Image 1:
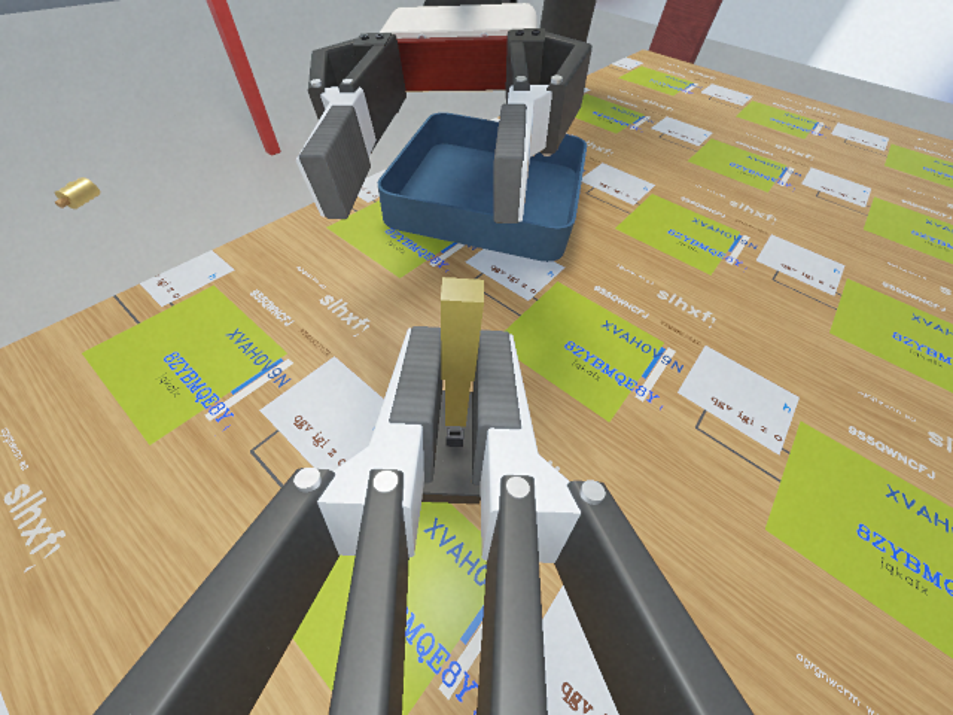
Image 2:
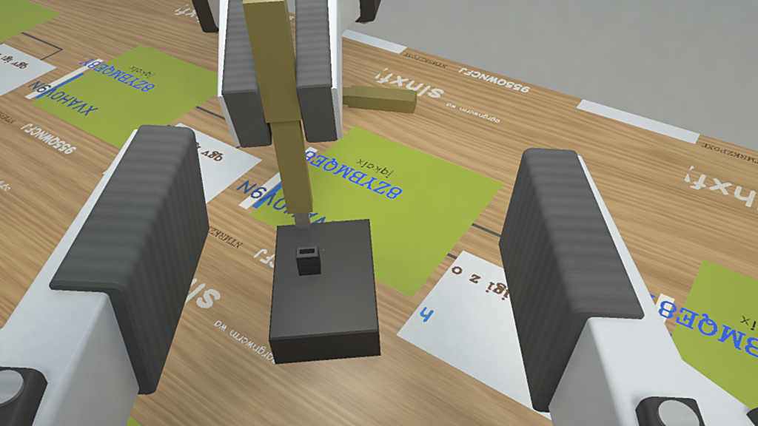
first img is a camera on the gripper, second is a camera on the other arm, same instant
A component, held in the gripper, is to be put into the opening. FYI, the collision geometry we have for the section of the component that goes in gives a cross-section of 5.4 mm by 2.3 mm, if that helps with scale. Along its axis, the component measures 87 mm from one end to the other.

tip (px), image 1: (455, 428)
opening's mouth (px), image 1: (455, 433)
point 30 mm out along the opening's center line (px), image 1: (456, 404)
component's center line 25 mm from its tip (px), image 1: (456, 403)
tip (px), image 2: (303, 226)
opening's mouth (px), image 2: (306, 251)
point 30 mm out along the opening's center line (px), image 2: (296, 191)
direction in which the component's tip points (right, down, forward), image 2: [0.04, 0.74, 0.68]
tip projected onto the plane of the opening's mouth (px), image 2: (307, 246)
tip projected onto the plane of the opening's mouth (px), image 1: (454, 438)
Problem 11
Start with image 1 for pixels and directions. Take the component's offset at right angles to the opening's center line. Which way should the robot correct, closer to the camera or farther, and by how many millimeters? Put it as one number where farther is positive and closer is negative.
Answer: +2.4 mm
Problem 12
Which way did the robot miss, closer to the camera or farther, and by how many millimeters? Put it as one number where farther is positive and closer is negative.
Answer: -2.4 mm
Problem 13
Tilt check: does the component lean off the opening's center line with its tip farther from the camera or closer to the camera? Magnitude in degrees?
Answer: 1 degree farther
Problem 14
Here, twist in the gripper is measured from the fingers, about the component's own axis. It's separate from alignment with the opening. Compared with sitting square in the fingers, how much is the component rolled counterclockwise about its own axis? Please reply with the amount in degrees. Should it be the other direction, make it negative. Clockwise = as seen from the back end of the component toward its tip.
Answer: 0
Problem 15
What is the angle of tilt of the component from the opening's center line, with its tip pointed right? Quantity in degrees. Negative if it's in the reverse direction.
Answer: 0
